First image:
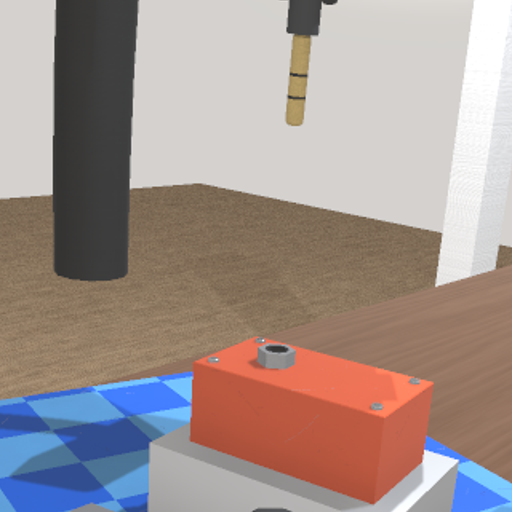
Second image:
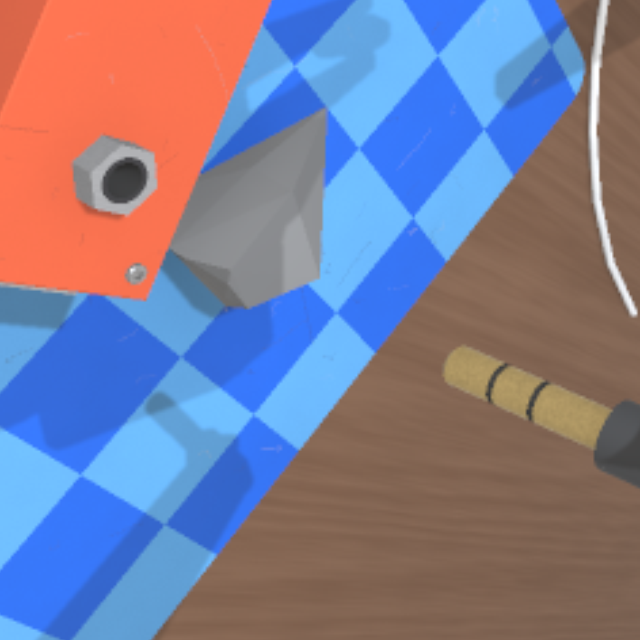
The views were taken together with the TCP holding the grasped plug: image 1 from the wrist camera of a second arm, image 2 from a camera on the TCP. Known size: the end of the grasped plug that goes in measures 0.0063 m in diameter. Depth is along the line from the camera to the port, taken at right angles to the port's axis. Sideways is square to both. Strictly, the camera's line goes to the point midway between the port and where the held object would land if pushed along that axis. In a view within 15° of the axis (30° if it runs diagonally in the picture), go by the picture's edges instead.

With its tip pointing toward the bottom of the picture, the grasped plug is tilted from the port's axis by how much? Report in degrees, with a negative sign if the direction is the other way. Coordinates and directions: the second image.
4
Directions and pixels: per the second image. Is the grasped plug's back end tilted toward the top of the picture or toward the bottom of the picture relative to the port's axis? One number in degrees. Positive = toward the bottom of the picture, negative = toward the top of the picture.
-4
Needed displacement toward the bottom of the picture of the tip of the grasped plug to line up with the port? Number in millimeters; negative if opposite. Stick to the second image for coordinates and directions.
0.1
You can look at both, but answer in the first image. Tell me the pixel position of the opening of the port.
(276, 349)
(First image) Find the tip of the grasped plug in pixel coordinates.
(293, 124)
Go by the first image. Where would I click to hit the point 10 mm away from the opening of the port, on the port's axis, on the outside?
(278, 324)
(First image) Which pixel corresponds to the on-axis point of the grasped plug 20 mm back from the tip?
(299, 65)
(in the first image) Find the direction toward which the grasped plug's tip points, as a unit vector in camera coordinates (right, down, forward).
[-0.09, 0.91, 0.41]
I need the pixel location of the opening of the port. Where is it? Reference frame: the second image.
(124, 180)
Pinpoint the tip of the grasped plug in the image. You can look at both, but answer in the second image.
(452, 362)
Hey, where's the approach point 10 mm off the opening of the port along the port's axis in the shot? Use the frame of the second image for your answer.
(158, 199)
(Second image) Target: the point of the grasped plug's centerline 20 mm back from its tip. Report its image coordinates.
(558, 409)
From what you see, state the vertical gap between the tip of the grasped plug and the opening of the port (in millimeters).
83.3
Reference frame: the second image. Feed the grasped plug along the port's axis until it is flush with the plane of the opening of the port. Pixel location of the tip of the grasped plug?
(125, 180)
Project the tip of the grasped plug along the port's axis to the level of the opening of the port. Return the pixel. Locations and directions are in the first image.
(276, 349)
